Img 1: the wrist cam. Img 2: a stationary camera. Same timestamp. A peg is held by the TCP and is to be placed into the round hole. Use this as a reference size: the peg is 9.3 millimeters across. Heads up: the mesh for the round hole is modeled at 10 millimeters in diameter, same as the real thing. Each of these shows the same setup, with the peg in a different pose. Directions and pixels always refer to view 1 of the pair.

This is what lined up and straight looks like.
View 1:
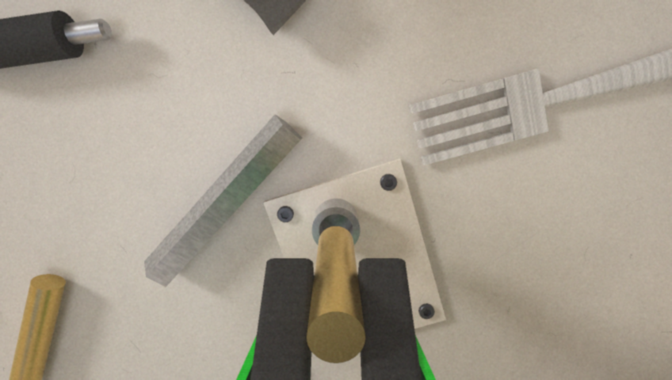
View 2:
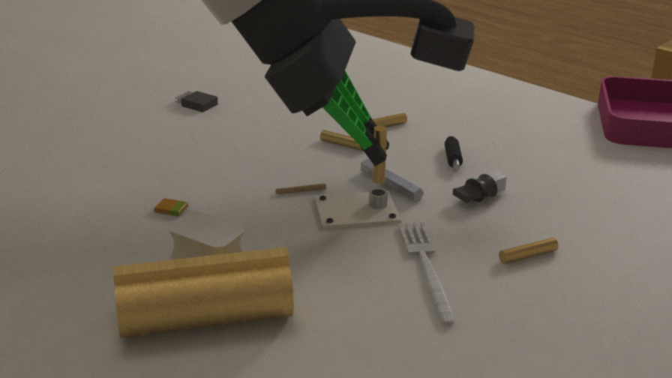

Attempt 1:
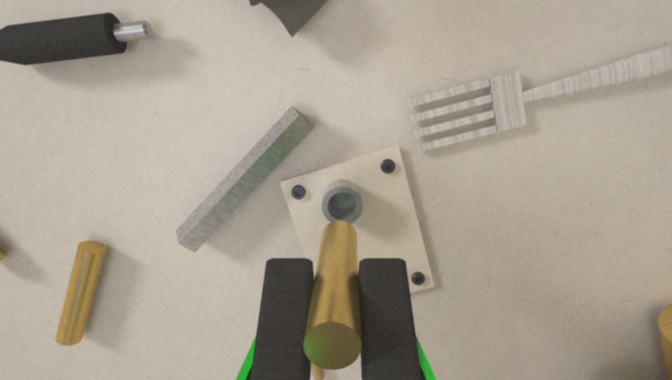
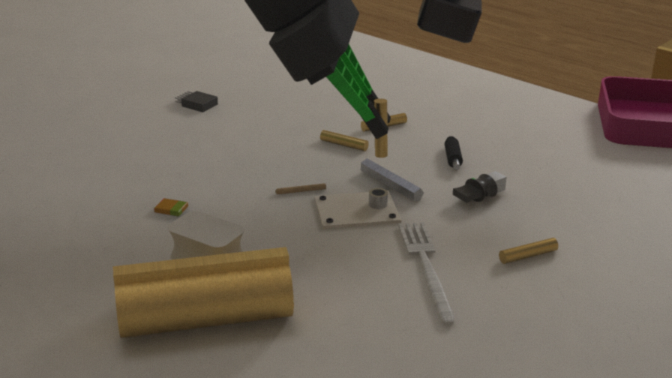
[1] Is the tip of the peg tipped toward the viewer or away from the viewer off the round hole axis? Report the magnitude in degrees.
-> Toward, 3°
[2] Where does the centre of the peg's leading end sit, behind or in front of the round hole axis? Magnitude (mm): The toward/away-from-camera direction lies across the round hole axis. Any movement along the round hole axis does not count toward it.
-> In front, 1.1 mm
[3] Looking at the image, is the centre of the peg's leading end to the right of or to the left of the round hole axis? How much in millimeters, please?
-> Left, 1.2 mm
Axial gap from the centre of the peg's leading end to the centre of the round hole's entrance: 30.1 mm
